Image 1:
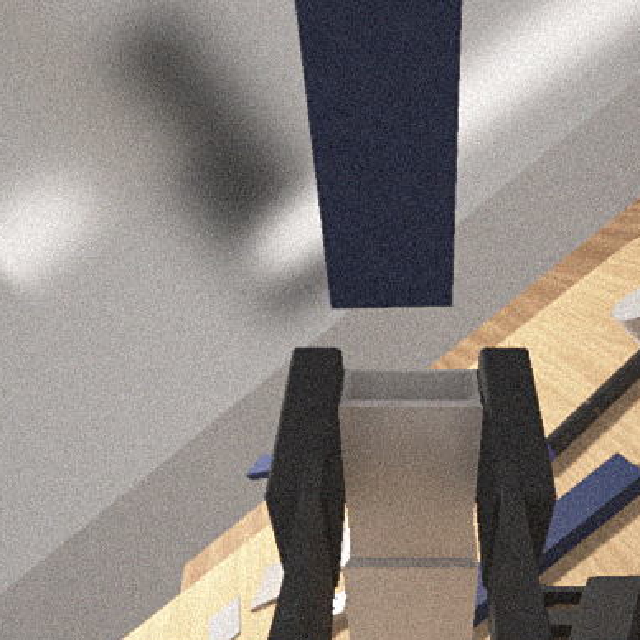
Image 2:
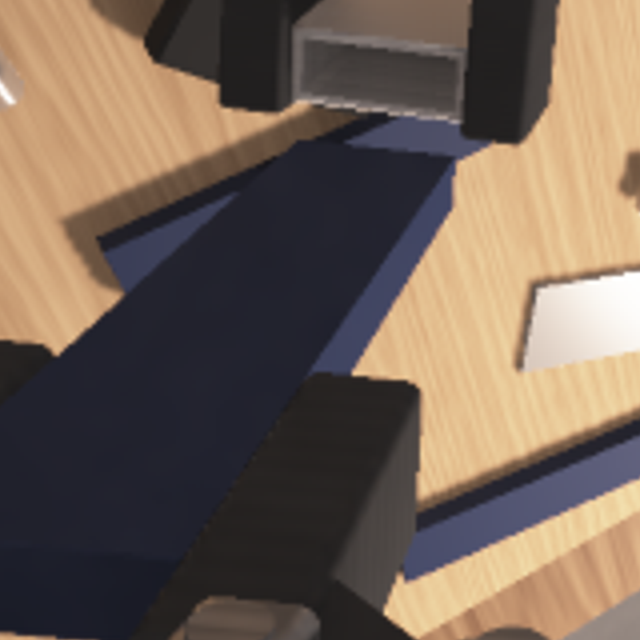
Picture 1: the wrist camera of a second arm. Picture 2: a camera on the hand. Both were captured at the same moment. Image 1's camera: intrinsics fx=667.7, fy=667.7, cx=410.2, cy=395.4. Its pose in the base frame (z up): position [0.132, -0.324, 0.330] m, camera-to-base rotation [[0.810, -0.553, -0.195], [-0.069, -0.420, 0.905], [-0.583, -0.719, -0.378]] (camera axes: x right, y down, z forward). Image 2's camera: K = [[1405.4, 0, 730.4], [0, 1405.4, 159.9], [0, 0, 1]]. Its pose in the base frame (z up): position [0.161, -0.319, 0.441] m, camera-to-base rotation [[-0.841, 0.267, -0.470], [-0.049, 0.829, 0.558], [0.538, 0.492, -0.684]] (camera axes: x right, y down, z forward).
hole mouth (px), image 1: [410, 385]
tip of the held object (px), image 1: [391, 296]
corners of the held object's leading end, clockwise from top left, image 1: [333, 286], [449, 283], [452, 307], [330, 310]
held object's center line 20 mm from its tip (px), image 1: [386, 176]
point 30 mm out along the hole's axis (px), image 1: [410, 203]
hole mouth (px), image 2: [379, 75]
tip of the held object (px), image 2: [376, 173]
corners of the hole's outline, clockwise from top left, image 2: [301, 37], [458, 58], [455, 113], [300, 93]
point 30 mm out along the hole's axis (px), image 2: [305, 163]
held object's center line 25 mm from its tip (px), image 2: [318, 242]
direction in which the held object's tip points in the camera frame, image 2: [0.00, -0.28, 0.96]
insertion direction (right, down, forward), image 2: [0.03, -0.36, 0.93]
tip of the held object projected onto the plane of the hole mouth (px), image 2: [400, 139]
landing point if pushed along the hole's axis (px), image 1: [392, 356]

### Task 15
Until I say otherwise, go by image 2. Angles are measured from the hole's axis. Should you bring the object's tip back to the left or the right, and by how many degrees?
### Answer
The right, 2°

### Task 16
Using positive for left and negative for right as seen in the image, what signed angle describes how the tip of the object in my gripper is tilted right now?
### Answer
2°

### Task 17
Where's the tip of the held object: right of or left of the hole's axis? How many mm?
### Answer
1.9 mm right

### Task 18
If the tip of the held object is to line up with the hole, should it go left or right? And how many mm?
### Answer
1.9 mm left

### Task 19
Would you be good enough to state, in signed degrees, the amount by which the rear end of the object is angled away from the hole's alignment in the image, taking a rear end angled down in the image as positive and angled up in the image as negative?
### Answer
-5°

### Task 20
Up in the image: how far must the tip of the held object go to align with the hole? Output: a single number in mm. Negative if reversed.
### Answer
8.6

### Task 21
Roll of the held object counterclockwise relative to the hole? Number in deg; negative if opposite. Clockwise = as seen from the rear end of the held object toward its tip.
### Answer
1

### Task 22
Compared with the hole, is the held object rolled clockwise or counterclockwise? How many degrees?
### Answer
1° counterclockwise

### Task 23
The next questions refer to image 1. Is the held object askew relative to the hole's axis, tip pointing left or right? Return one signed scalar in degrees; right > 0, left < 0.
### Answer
1
